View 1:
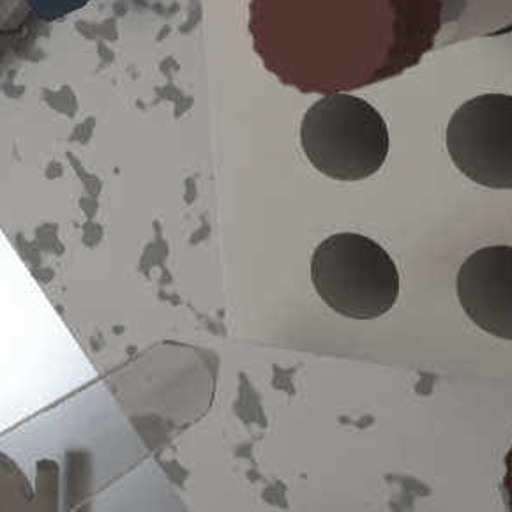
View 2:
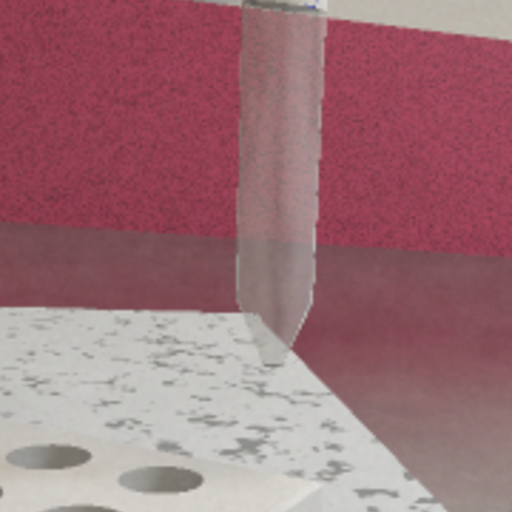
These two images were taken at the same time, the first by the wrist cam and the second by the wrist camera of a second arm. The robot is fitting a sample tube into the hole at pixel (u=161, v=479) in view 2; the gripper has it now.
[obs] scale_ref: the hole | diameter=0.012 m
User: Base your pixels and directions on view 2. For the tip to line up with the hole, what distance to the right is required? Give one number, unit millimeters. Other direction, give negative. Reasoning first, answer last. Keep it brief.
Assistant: Tip at x=272, y=365, hole at x=161, y=479
Gap along the axis ≈ 17.4 mm
Pushed straight in, it lands at x=268, y=480
Its miss has a component of 107.0 px to the right
Scale that way ≈ 7.01 px/mm
Offset = 107.0 / 7.01 = 15.3 mm
=> -15.3
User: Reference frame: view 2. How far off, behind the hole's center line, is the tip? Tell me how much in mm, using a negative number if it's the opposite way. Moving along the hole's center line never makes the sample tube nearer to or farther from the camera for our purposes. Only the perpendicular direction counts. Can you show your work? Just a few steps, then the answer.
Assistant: View 2: tip at x=272, y=365, hole at x=161, y=479
View 1: tip at x=211, y=358, hole at x=353, y=276
Let g be the gap along the axis, d the offset away from view 2's camera, and s the offset to the right in view 2
s ≈ 15.3 mm
In view 2 it looks 16.3 mm out along the axis: 0.94 g + 0.33 d - 0.02 s = 16.3
In view 1 it looks -1.3 mm across the axis (down is positive): 0.99 d - 0.13 s = -1.3
Solving: g = 17.4 mm, d = 0.7 mm
=> 0.7
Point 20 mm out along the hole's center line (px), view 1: x=292, y=316
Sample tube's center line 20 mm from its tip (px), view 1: x=132, y=409
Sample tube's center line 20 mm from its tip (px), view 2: x=277, y=221
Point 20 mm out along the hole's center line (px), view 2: x=161, y=343
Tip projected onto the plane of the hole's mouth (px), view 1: x=267, y=321
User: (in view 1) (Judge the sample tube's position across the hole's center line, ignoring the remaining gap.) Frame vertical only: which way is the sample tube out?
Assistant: Toward the bottom
